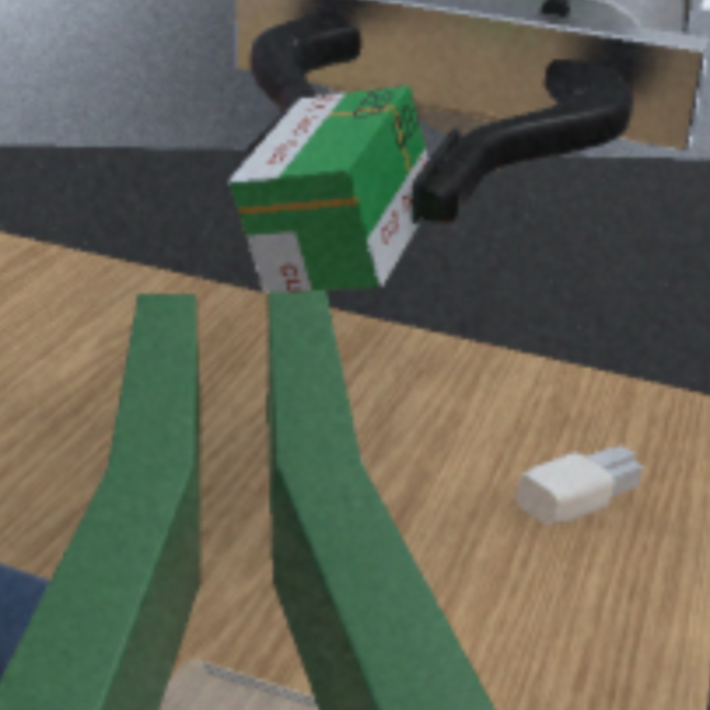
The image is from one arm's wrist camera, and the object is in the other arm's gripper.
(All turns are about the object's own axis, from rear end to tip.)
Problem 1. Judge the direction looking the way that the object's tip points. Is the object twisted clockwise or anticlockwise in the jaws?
Clockwise

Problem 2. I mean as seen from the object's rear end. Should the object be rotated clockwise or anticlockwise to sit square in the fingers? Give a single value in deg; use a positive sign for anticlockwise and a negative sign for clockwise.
17
